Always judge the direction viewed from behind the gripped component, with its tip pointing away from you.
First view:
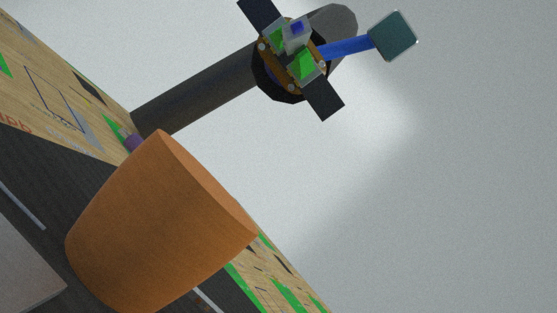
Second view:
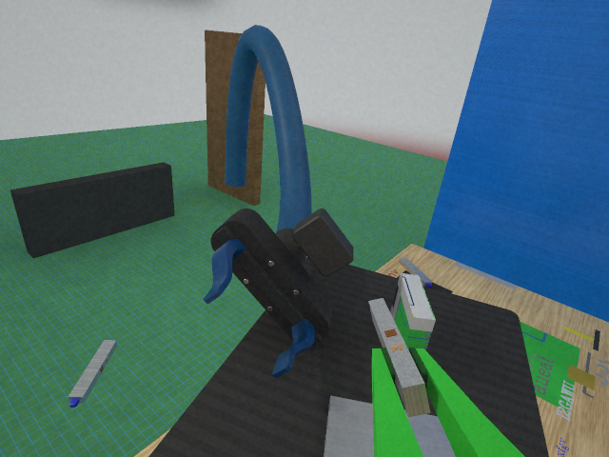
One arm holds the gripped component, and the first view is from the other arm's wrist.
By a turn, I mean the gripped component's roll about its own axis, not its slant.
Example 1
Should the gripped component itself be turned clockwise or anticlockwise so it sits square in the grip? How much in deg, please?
Clockwise, 14°
